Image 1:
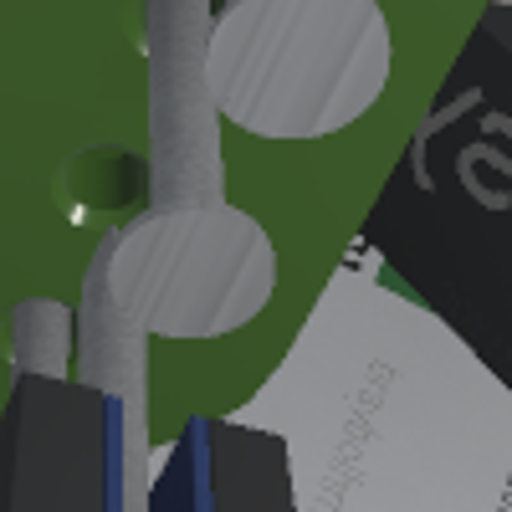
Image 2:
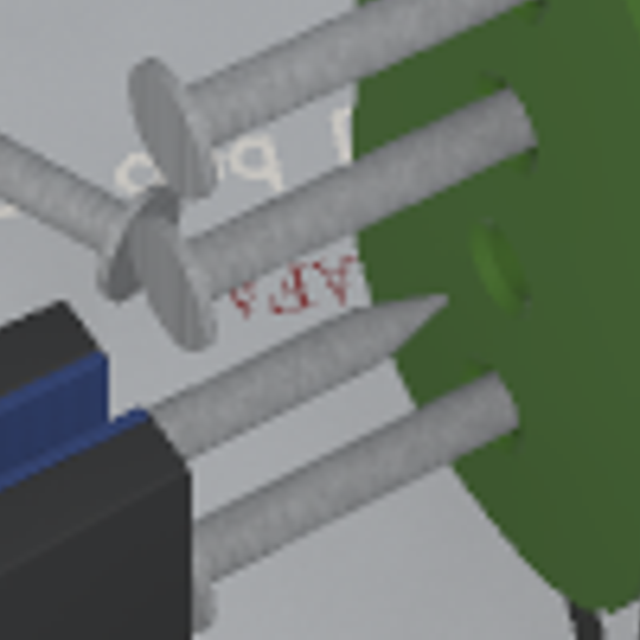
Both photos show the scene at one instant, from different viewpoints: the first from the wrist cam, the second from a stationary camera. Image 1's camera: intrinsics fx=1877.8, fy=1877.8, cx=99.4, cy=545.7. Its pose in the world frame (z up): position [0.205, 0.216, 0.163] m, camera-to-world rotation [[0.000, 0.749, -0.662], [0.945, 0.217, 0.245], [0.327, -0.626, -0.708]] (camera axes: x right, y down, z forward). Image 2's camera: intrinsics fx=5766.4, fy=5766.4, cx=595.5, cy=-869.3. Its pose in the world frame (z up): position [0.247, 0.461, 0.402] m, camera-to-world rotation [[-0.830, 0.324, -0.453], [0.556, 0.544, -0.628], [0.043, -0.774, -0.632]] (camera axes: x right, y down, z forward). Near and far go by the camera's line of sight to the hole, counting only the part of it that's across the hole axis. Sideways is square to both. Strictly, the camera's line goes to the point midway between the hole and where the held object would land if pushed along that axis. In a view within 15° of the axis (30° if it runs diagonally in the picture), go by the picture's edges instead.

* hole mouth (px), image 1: [104, 187]
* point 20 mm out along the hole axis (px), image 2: [257, 387]
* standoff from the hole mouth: 4.9 mm
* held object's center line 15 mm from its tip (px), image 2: [262, 388]
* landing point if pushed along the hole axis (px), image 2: [503, 269]
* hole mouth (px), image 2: [499, 267]
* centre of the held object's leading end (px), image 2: [445, 297]
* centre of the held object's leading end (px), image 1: [112, 228]
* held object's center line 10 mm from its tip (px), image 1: [112, 321]
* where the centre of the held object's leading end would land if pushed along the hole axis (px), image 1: [111, 185]
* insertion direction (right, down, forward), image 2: [0.83, -0.32, 0.45]

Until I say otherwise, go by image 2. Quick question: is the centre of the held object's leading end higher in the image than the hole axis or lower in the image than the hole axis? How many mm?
lower, 0.2 mm
